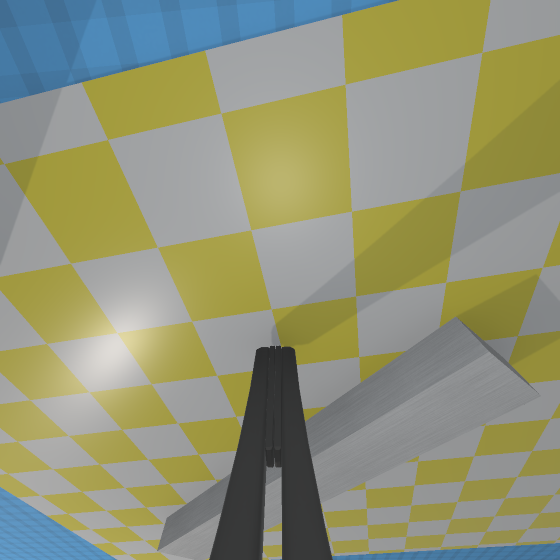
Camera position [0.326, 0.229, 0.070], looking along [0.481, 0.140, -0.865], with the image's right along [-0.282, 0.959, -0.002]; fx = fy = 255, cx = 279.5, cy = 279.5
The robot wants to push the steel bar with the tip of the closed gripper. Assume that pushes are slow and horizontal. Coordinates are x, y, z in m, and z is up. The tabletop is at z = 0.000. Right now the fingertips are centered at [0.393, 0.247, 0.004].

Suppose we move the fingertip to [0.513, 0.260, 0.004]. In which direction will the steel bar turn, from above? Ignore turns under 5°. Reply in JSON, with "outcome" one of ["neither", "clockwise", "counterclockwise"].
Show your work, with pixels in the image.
The push goes from [275, 354] to [242, 499].
In the image, it goes mostly down.
The center of mass is at [287, 478]. Projected to the push's height, it's at [287, 469].
The push's line passes left of the center of mass.
Pushing down, left of the center of mass, turns it counterclockwise.
Answer: {"outcome": "counterclockwise"}

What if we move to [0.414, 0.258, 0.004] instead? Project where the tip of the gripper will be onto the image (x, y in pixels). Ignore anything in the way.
[288, 396]
